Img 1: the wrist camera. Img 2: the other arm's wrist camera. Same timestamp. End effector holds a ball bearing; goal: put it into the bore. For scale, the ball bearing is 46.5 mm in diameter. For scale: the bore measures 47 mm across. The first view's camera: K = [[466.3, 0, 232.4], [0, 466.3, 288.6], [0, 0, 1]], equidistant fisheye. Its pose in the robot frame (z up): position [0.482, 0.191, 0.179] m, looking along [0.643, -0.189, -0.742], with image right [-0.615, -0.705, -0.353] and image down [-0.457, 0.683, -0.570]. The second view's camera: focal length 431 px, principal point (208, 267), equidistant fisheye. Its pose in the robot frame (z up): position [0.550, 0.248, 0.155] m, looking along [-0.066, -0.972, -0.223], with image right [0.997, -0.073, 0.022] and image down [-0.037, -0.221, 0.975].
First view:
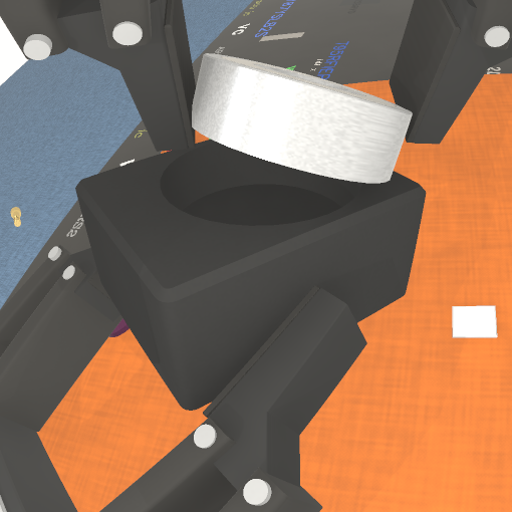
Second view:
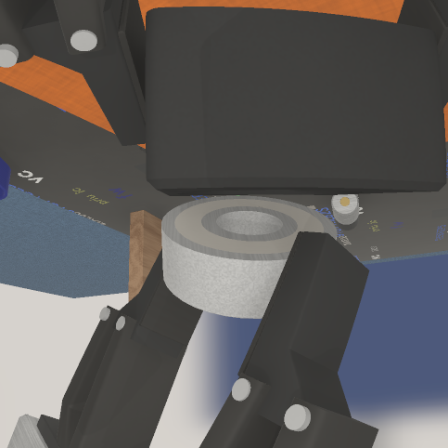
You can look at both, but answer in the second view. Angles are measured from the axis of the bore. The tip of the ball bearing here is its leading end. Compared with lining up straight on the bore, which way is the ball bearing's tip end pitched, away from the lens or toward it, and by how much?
Toward the lens, 18°
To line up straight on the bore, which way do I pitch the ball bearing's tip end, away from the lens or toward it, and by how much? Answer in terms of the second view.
Away from the lens, 18°
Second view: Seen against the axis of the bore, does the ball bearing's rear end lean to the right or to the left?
left
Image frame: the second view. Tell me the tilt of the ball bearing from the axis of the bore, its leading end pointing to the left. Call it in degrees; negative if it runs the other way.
-4
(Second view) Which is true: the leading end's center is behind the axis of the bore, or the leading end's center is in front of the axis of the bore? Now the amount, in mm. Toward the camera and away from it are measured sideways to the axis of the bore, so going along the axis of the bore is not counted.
behind, 5 mm
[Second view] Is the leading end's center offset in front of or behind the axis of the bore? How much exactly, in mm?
behind, 5 mm
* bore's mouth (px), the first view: (260, 172)
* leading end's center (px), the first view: (291, 143)
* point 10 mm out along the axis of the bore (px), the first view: (259, 132)
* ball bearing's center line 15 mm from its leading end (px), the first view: (309, 79)
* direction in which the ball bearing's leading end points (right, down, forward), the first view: [-0.23, 0.84, 0.50]
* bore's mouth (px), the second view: (270, 192)
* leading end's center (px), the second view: (249, 222)
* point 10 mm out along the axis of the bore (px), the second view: (270, 232)
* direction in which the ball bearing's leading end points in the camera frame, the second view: [0.01, -0.89, -0.45]
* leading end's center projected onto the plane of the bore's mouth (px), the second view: (249, 193)
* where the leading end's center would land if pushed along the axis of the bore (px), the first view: (291, 173)
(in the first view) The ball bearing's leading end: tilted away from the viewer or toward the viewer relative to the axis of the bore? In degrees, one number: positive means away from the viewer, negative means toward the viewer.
-11
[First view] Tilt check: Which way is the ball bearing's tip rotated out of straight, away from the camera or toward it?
The tip is rotated 11° toward the camera.
